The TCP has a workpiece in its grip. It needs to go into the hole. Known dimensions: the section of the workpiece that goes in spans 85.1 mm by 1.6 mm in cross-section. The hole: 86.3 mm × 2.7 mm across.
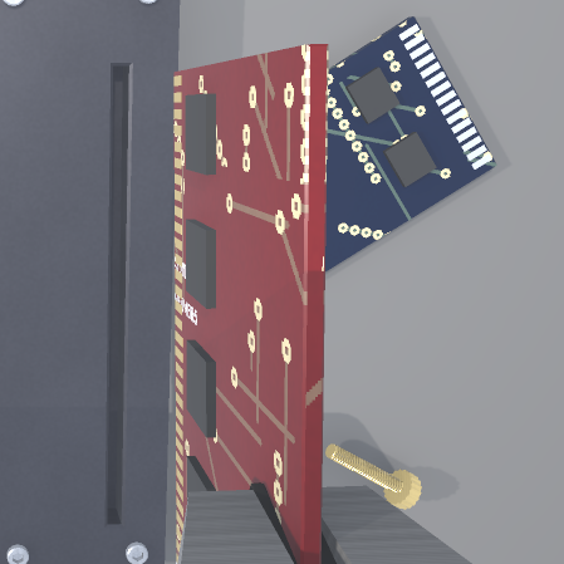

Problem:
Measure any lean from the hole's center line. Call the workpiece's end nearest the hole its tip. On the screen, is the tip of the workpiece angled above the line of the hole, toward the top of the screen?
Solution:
No
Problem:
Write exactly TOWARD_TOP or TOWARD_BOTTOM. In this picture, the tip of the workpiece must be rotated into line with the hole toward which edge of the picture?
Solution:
TOWARD_TOP
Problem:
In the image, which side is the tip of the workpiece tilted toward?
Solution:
Right
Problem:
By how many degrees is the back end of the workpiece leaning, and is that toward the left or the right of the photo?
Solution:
1.6°, toward the left.
